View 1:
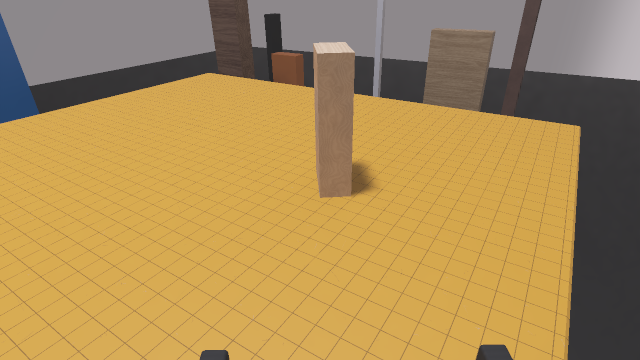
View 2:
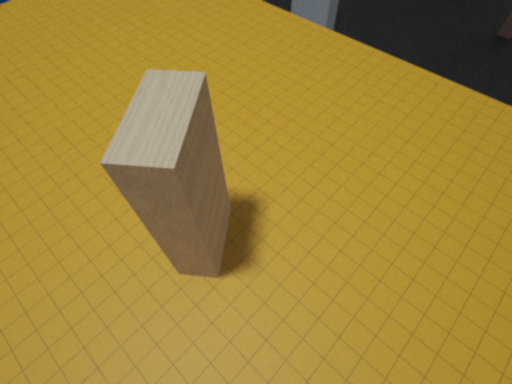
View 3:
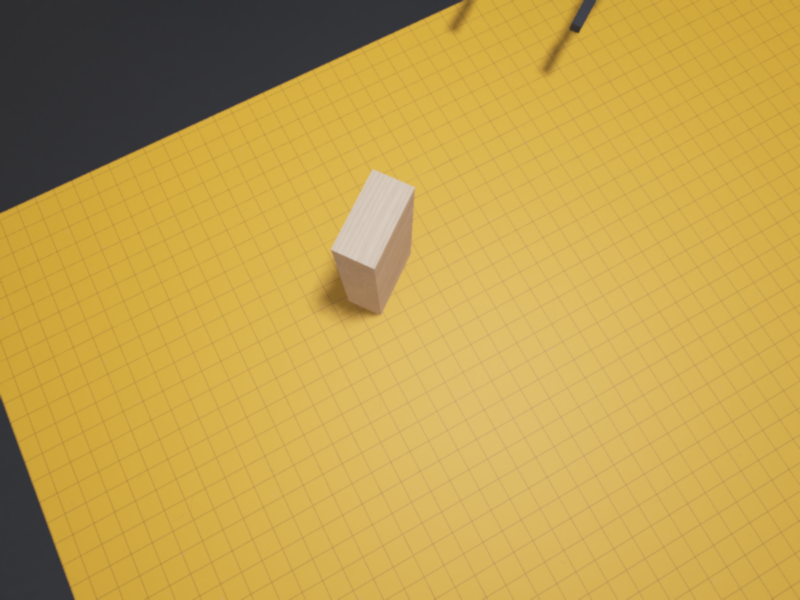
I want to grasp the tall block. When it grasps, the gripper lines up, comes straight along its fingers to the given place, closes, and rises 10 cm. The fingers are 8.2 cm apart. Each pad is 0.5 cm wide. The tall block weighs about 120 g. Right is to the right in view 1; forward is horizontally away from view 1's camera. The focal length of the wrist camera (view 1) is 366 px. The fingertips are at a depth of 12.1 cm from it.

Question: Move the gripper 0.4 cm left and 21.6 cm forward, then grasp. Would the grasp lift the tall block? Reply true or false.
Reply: true

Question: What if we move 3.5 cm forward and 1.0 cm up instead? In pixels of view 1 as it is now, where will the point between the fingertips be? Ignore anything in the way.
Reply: [347, 262]

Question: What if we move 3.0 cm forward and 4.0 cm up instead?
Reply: [349, 203]
